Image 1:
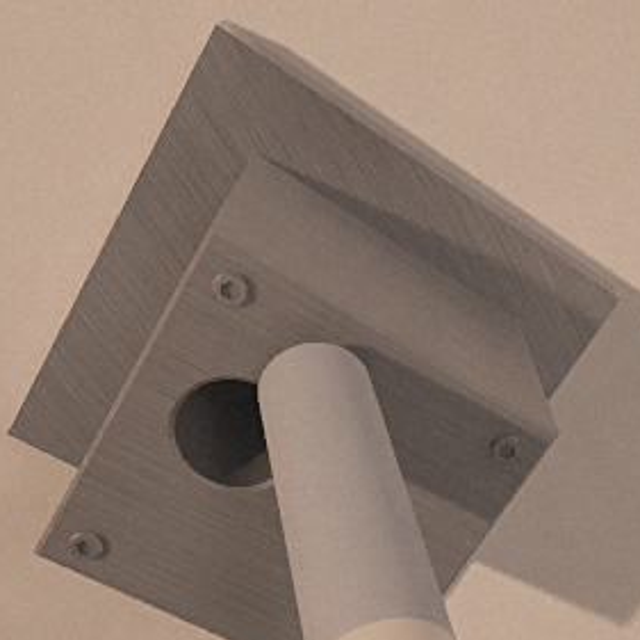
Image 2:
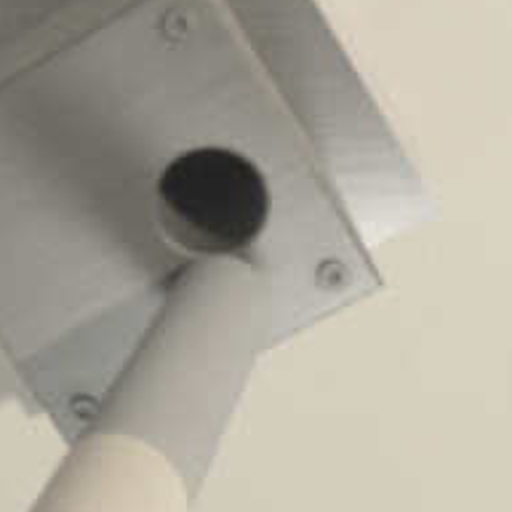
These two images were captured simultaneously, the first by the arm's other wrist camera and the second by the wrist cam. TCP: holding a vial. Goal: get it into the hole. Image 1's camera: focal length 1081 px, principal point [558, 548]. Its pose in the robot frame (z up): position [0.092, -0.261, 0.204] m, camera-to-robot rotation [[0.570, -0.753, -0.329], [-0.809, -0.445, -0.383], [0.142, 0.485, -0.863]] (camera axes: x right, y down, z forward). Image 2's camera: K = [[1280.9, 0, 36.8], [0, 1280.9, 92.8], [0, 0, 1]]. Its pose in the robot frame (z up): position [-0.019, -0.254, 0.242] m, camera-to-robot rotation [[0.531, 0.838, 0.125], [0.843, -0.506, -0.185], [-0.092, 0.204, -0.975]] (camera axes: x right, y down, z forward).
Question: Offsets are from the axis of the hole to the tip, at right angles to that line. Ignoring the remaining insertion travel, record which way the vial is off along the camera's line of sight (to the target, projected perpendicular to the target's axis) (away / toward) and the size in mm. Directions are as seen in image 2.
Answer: Away, 14 mm
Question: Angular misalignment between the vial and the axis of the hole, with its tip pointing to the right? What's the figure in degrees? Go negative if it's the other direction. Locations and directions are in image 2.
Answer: 15.7
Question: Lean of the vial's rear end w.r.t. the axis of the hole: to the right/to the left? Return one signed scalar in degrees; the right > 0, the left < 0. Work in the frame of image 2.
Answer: -15.7
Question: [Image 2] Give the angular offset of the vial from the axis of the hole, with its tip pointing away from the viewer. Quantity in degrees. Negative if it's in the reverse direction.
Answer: -1.5
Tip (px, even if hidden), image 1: [314, 387]
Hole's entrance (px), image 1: [234, 436]
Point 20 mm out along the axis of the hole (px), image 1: [215, 503]
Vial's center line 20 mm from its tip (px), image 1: [338, 479]
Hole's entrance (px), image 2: [209, 203]
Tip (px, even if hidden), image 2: [225, 300]
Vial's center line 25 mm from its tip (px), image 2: [182, 381]
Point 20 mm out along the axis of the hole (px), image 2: [216, 248]
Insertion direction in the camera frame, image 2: [0.09, -0.20, 0.97]
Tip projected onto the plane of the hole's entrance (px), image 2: [224, 293]
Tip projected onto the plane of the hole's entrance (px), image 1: [315, 379]
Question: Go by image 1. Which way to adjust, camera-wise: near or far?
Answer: Far.
